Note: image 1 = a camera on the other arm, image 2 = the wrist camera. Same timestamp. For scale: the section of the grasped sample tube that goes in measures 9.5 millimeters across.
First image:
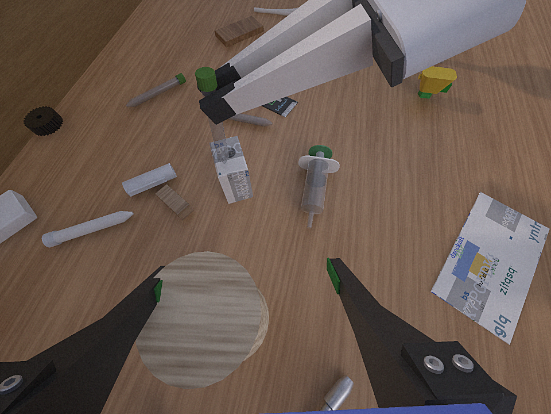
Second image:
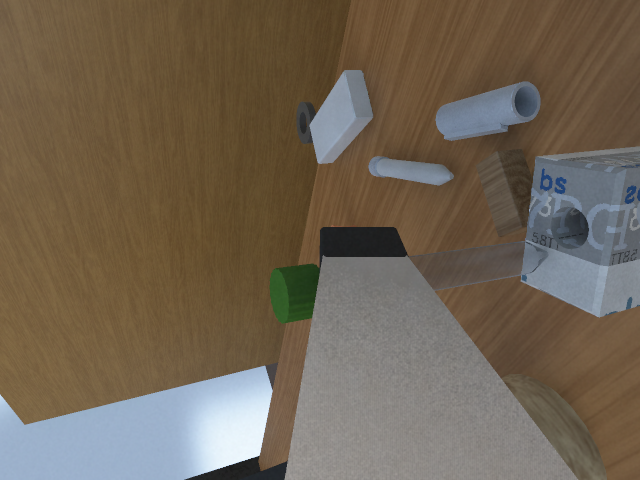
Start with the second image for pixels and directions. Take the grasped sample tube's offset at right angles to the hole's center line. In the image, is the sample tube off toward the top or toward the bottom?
Bottom
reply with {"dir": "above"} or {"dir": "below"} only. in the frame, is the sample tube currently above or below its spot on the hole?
{"dir": "below"}
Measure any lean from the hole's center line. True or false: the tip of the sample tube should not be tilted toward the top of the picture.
False
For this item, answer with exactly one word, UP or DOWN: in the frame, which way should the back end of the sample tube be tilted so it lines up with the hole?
DOWN
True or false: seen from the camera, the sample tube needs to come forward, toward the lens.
True
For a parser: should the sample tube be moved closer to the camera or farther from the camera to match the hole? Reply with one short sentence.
It should be moved closer to the camera.
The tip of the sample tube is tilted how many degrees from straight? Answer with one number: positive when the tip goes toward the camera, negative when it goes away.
-5°
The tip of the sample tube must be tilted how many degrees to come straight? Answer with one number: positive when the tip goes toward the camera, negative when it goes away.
+5°
